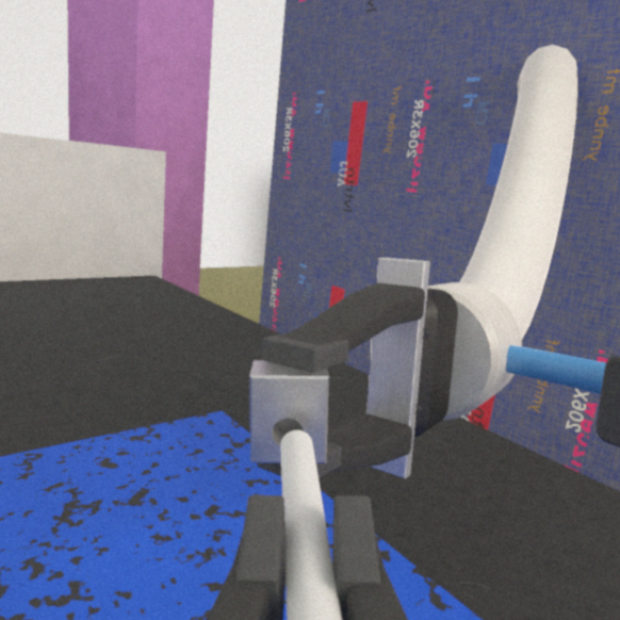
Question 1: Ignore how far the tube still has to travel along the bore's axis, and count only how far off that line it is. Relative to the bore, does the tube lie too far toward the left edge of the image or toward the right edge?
It lies too far toward the right edge.

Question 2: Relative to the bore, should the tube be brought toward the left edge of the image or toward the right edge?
It should be brought toward the left edge.

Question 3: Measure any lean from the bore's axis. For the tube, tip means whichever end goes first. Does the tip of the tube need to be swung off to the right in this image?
Yes.

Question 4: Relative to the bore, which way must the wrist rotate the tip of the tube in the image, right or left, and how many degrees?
Right, 3 degrees
